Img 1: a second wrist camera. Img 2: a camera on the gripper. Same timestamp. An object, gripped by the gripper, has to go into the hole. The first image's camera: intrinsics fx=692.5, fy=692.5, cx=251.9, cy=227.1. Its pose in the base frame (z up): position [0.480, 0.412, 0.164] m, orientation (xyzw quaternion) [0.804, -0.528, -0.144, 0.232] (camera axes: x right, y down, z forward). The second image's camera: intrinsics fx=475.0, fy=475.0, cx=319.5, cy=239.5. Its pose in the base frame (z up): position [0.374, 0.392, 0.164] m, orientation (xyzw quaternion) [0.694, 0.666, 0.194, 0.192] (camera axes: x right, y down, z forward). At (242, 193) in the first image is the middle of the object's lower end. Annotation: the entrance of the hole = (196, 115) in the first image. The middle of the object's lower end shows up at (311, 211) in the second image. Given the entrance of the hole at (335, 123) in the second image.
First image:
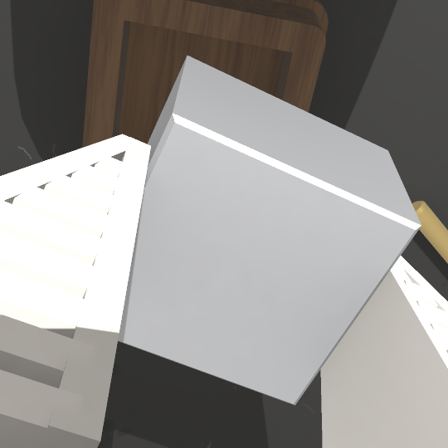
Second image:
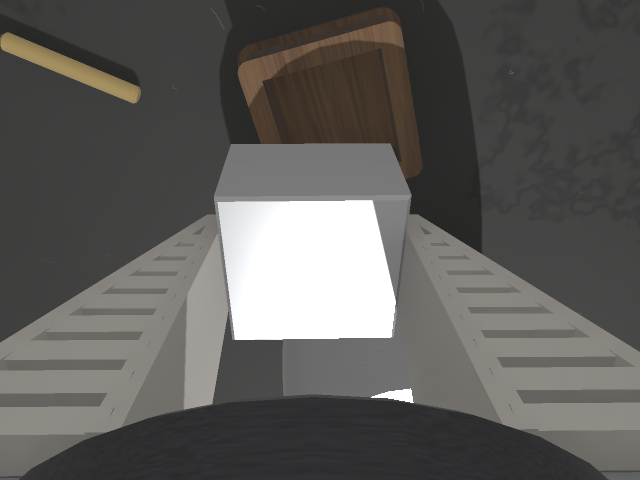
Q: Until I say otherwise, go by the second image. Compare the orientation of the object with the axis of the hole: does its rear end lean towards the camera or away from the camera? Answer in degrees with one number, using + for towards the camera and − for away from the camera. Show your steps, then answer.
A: If it were straight, the object would be seen about 28° from end-on
It's seen about 30° from end-on
Its rear end leans 30 - 28 = 2° away from the camera, so its leading end points towards the camera
Answer: -2

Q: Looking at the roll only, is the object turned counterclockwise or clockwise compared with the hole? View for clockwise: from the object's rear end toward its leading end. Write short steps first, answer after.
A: Across its leading end, its midline runs from (241, 212) to (380, 210)
Matched to the hole, that would run from (244, 227) to (379, 194)
So it's rolled about 15° clockwise
Answer: Clockwise

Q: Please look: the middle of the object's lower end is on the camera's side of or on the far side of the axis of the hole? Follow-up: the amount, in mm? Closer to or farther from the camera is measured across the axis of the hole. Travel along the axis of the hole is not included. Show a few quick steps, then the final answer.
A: The second image: leading end at (311, 211), hole at (335, 123)
The first image: leading end at (242, 193), hole at (196, 115)
Let g be the gap along the axis, d the offset away from the second image's camera, and s the offset to the right in the second image
s ≈ -8.0 mm
In the second image it looks 19.9 mm out along the axis: 0.31 g + 0.95 d + 0.08 s = 19.9
In the first image it looks 11.7 mm out along the axis: 0.39 g - 0.9 d - 0.2 s = 11.7
Solving: g = 43.2 mm, d = 7.5 mm
Answer: Far side, 7.5 mm

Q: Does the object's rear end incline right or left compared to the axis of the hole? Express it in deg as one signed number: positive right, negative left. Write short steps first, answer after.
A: Leading end at (311, 211)
20 mm back along its center line: (312, 259)
If it were straight, that would be at (311, 257)
The difference has a component of 1.6 px right
At about 4.8 px/mm, that's 1.6 / 4.8 = 0.3 mm
Its rear end leans asin(0.3 / 20) = 1° that way, so its leading end points left
Answer: +1

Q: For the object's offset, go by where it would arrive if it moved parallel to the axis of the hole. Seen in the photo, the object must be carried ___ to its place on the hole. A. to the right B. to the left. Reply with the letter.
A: A

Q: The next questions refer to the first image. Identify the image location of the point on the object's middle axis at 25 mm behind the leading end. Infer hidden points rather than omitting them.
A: (241, 276)

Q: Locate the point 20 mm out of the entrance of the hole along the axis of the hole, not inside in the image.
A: (191, 154)

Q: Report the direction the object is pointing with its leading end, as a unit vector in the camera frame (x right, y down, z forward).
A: [-0.01, -0.50, 0.87]

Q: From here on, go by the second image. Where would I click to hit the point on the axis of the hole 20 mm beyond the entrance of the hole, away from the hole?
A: (338, 145)

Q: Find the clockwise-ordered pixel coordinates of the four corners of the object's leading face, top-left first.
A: (234, 145), (386, 145), (375, 266), (246, 268)

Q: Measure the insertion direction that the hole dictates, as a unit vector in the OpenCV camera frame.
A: [-0.01, -0.53, 0.85]

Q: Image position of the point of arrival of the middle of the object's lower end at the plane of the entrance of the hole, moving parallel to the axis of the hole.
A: (311, 147)

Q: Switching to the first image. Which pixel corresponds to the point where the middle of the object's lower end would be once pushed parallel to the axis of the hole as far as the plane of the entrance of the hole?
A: (241, 98)

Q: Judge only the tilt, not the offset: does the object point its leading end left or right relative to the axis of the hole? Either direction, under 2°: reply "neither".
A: neither

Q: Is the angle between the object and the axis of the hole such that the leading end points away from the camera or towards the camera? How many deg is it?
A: Away, 2°

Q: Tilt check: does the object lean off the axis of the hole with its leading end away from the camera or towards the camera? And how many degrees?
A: Away, 2°

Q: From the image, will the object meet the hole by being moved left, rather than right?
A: Yes

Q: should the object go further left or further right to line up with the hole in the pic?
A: further left
